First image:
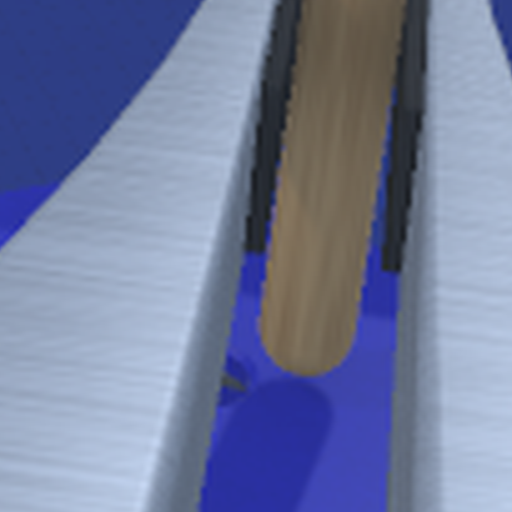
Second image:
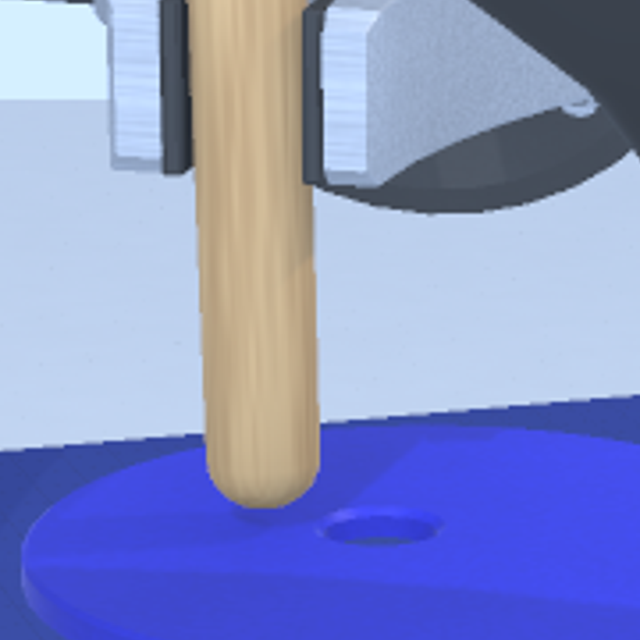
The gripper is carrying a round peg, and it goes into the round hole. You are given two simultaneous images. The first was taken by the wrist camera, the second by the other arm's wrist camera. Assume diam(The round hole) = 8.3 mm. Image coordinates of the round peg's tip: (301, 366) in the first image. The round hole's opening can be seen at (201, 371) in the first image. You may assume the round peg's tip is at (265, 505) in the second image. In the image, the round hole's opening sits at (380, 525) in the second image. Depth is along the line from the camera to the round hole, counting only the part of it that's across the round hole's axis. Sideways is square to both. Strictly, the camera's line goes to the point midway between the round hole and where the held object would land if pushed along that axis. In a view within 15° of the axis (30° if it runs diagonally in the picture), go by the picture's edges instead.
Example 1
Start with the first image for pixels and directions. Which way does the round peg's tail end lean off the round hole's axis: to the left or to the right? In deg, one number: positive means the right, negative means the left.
1
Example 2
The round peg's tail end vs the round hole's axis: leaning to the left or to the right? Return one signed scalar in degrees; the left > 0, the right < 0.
-1
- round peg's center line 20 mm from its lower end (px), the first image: (331, 156)
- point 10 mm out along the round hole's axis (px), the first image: (211, 269)
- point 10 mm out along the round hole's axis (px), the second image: (381, 404)
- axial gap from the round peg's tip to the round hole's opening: 2 mm
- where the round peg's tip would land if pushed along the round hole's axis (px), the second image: (265, 524)
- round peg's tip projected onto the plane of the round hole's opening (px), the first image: (299, 381)
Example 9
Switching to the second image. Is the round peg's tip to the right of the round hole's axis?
no
